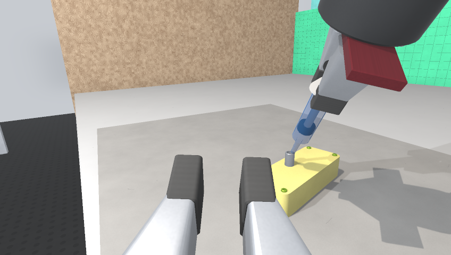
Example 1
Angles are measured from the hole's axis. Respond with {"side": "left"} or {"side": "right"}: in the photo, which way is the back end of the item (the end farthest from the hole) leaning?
{"side": "right"}
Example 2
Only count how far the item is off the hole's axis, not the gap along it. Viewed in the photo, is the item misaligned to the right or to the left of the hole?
Right
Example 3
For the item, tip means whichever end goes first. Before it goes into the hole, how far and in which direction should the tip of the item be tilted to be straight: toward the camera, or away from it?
30° toward the camera
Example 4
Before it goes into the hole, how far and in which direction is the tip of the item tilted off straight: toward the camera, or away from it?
30° away from the camera
